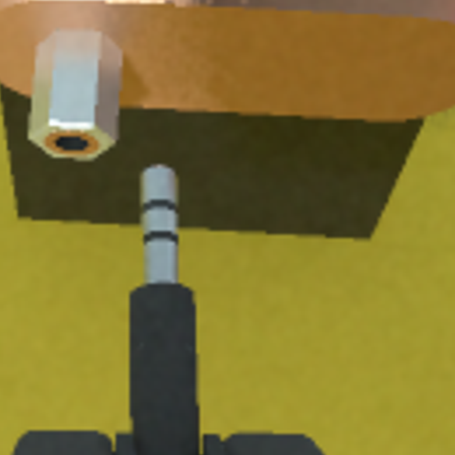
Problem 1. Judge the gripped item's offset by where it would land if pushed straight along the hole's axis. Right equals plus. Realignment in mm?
-9 mm
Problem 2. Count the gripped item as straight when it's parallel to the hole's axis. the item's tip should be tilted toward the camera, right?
yes
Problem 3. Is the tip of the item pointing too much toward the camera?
No
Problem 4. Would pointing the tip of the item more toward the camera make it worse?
No
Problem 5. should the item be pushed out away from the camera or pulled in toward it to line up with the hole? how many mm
pushed out away from the camera, 9 mm
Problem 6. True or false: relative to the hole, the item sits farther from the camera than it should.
False
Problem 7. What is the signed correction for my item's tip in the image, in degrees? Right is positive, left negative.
4.1°
